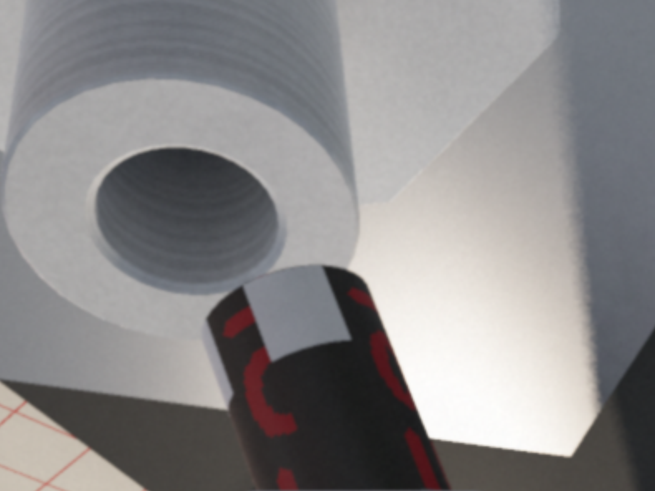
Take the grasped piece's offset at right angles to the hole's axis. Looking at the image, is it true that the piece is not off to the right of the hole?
No

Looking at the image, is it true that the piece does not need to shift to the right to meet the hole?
Yes

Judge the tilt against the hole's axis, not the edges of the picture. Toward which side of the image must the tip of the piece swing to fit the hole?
Right

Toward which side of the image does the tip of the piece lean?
Left

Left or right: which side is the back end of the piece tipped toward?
Right

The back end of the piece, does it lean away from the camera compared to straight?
Yes

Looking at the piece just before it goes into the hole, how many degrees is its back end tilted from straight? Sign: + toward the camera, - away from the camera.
-13°

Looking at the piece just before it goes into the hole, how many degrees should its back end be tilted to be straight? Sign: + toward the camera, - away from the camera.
+13°

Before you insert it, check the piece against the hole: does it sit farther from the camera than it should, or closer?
Closer
